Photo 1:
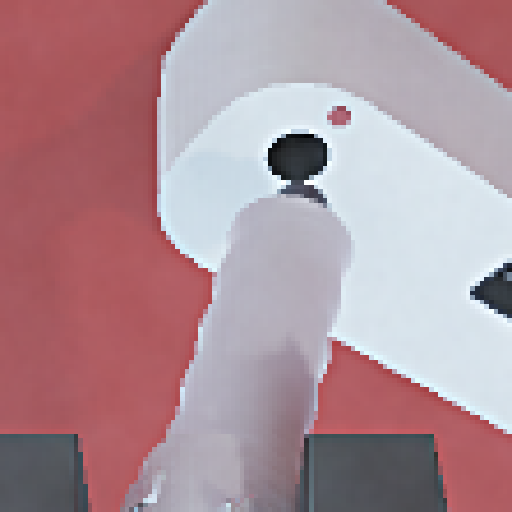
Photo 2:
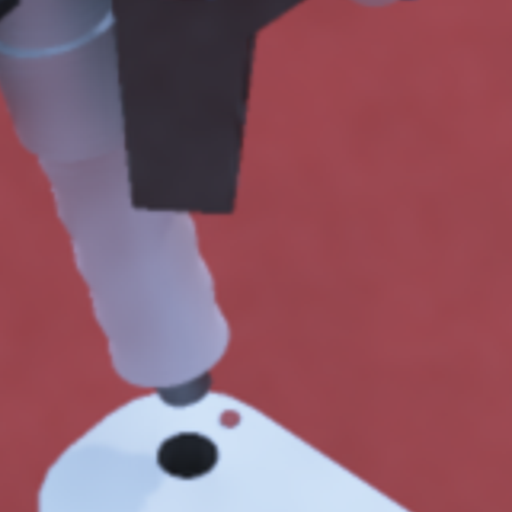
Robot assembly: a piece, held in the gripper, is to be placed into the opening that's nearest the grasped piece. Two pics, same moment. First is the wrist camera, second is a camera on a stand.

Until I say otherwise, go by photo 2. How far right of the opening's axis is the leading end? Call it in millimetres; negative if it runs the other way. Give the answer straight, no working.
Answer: 0
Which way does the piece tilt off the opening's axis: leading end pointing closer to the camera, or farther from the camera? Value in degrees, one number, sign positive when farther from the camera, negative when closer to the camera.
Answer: -5.0
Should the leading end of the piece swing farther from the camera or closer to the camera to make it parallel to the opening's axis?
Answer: Farther
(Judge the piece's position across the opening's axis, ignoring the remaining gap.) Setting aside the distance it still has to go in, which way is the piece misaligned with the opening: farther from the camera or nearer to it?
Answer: Farther
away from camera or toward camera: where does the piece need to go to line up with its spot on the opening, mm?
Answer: toward camera, 1 mm
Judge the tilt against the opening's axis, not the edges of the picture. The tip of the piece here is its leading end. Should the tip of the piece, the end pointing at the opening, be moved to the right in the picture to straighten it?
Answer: No
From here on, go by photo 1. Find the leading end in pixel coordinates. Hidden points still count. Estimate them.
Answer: (301, 205)
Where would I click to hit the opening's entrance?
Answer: (297, 157)
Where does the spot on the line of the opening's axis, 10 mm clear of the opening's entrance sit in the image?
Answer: (302, 235)
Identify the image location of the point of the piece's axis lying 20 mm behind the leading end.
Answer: (257, 368)
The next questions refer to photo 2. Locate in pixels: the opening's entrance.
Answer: (187, 455)
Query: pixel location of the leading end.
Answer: (185, 388)
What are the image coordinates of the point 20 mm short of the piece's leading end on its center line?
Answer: (127, 223)
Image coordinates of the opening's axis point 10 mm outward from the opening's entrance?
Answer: (183, 381)
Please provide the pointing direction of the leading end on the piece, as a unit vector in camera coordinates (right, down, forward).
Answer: [0.22, 0.70, 0.68]
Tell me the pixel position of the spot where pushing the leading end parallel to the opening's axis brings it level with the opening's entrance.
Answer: (188, 444)
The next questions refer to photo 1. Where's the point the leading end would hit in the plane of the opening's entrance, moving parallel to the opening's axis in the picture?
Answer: (297, 145)
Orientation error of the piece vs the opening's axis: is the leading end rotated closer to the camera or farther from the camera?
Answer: Farther
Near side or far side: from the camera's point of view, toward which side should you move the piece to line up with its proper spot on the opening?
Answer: Far side
